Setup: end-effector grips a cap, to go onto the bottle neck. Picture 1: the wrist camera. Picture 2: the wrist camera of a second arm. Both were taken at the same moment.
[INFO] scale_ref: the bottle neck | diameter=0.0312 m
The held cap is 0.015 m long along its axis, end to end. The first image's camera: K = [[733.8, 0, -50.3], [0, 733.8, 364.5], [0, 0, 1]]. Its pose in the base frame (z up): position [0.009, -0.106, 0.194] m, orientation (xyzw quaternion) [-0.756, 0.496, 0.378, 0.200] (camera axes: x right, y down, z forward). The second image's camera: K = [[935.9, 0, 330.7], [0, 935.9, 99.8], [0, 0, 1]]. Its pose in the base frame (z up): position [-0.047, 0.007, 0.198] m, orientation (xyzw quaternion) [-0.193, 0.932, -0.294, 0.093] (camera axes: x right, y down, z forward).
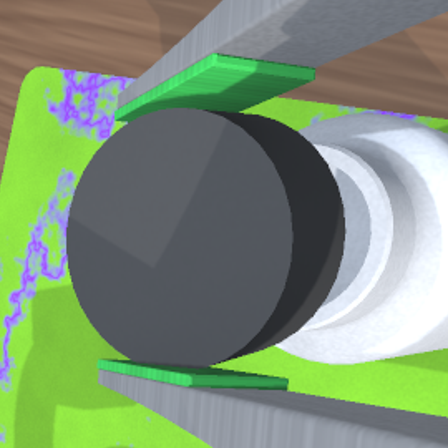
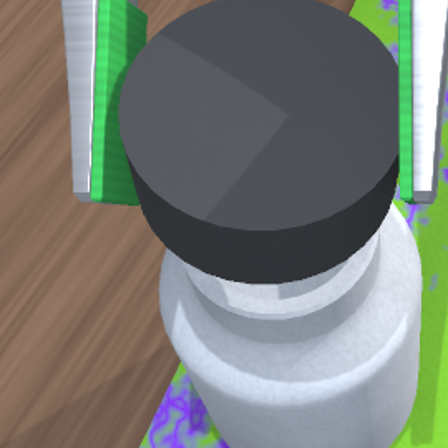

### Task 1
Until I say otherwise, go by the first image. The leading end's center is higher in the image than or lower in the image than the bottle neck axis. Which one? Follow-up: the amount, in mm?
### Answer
lower, 0.8 mm
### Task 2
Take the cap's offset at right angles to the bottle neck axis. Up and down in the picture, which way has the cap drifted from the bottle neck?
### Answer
Down
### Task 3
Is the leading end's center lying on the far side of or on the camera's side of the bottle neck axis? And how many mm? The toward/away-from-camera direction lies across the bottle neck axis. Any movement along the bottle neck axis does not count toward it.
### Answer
far side, 1.0 mm
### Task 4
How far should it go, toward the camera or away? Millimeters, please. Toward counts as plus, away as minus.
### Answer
+1.0 mm
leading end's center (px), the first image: (222, 238)
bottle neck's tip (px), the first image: (287, 237)
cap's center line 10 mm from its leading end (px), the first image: (184, 242)
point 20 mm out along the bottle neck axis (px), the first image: (223, 232)
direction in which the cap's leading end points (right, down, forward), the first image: [0.77, -0.17, 0.62]
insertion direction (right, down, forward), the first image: [0.77, -0.07, 0.63]
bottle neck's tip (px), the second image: (277, 221)
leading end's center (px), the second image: (267, 164)
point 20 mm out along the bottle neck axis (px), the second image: (261, 151)
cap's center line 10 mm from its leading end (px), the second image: (265, 123)
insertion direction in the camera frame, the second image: [0.06, 0.58, 0.81]
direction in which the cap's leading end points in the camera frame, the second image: [-0.03, 0.58, 0.82]
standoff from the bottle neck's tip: 18.4 mm
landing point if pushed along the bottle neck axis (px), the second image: (281, 228)
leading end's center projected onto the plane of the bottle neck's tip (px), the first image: (281, 242)
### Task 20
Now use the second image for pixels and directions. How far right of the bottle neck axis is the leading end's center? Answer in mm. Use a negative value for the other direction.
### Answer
0.3
